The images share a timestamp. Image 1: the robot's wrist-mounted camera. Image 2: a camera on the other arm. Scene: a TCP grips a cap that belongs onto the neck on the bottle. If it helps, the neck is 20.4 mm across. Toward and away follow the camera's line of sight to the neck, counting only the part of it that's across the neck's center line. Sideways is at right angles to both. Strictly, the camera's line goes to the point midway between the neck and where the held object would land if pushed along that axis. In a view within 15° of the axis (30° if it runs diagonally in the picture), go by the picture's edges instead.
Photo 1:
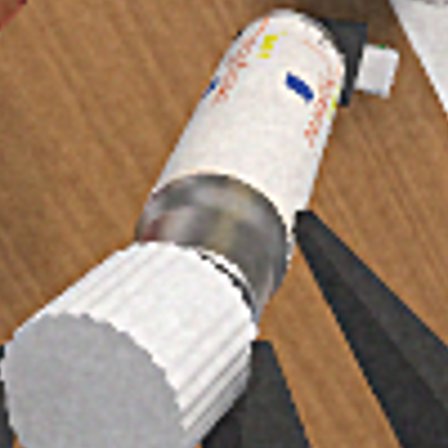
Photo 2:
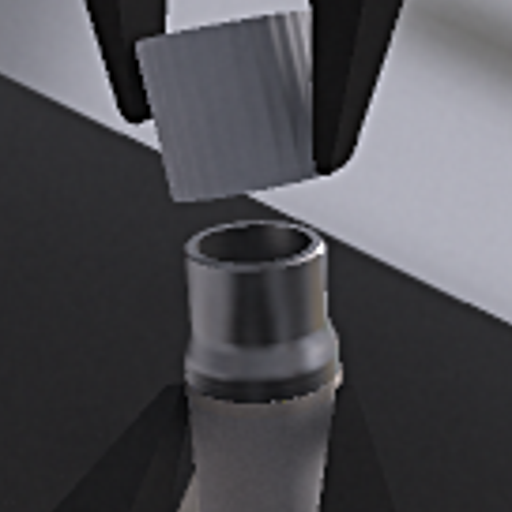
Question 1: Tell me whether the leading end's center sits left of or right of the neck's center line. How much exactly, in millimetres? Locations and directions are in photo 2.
right, 1.3 mm
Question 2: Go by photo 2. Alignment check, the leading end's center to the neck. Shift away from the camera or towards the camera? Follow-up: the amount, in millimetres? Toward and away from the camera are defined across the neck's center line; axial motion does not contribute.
towards, 1.9 mm
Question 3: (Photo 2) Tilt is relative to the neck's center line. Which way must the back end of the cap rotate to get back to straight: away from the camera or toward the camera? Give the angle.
Toward the camera, 11°
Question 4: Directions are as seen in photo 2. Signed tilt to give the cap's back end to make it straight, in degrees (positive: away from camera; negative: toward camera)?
-11°
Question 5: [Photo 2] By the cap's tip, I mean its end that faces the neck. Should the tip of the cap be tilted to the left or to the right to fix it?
The tip should be tilted to the left.
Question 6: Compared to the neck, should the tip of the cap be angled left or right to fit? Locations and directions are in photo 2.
Left.
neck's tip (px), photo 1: (185, 312)
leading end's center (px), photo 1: (171, 329)
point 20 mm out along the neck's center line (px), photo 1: (152, 394)
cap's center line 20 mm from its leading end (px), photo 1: (96, 401)
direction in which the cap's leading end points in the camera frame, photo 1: [0.34, -0.41, 0.84]
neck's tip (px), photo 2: (254, 242)
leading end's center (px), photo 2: (259, 182)
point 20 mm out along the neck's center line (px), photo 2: (244, 105)
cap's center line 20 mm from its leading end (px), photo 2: (227, 39)
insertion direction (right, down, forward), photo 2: [0.00, 0.89, 0.46]
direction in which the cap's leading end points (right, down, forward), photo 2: [0.18, 0.94, 0.29]
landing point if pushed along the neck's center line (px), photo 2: (263, 238)
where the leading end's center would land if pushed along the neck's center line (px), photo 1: (184, 297)
